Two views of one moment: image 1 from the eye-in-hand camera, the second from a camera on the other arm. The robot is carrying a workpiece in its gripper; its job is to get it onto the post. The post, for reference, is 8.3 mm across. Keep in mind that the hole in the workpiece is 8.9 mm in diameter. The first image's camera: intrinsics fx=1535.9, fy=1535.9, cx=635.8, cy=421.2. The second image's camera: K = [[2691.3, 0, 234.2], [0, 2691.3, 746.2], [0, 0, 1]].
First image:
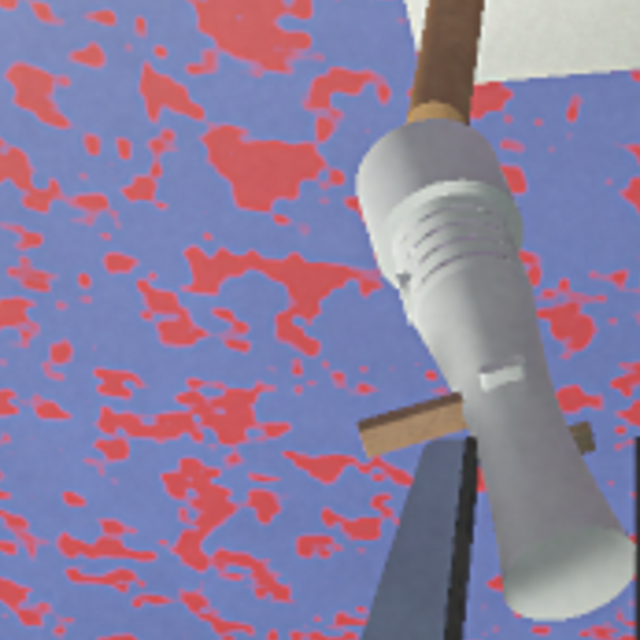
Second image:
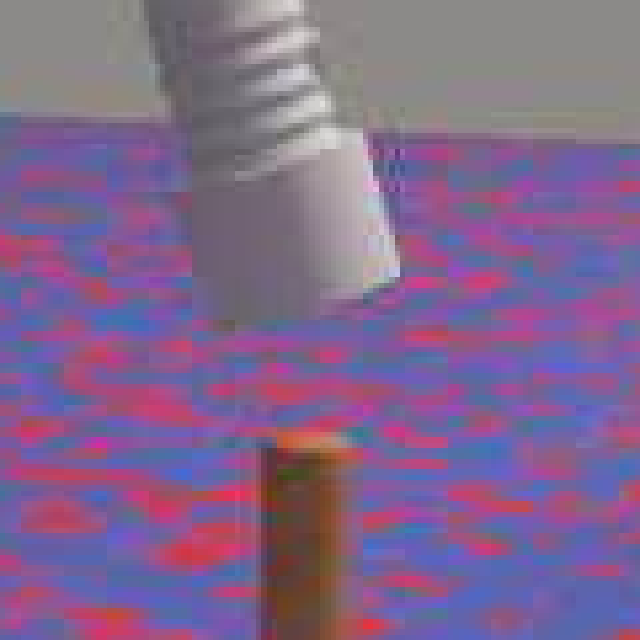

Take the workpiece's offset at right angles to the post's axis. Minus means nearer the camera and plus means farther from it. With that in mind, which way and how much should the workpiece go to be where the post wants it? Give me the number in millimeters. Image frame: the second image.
+1.8 mm
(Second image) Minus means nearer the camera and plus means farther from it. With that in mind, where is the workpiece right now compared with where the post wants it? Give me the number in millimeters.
-1.8 mm
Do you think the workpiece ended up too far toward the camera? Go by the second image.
Yes
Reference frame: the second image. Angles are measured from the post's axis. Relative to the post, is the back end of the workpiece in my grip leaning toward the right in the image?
No
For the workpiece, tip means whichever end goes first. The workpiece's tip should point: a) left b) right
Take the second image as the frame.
a
